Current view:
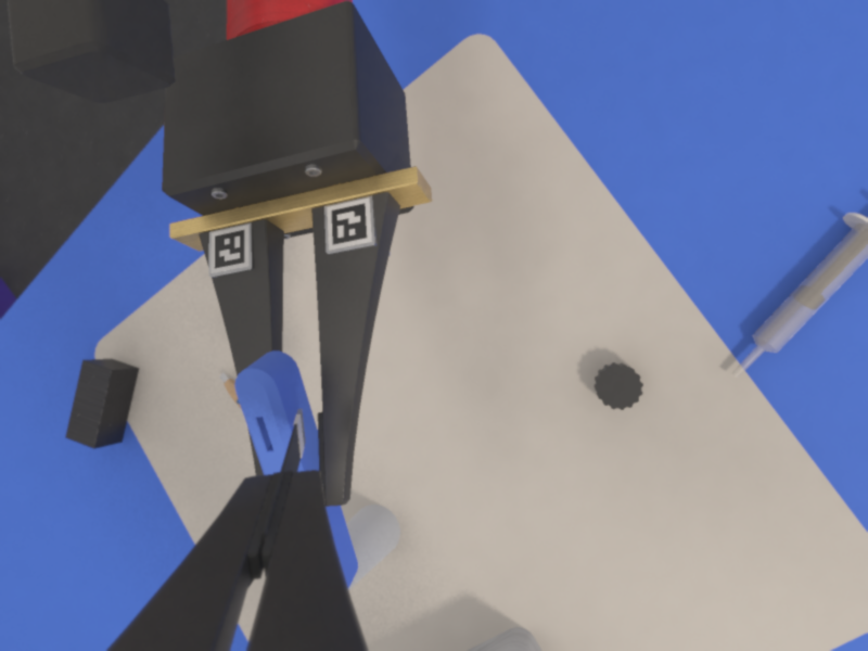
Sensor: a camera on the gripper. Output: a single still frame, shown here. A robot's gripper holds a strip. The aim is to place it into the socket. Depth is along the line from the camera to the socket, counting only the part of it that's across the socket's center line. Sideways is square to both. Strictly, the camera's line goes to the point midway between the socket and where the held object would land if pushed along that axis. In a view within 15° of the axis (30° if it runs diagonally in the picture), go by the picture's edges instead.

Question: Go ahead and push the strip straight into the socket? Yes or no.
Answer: No. Swing the strip's rear end 11° to the left and 17° away from the viewer, pivoting on its leading end. Roll it 10° anticlockwise, as seen from its rear end. Move the strip 5.7 mm to the left and 11.6 mm away from the viewer. Then slide it straight in.
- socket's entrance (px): (264, 434)
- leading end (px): (301, 425)
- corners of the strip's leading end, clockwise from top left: (298, 408), (302, 408), (305, 441), (301, 441)
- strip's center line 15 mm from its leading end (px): (295, 450)
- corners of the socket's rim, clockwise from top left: (255, 417), (262, 417), (273, 451), (266, 451)
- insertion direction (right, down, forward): [0.21, -0.31, 0.93]
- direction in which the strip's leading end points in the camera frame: [-0.12, -0.24, 0.96]
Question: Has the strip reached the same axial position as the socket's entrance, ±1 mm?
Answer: yes
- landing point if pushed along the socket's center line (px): (302, 424)
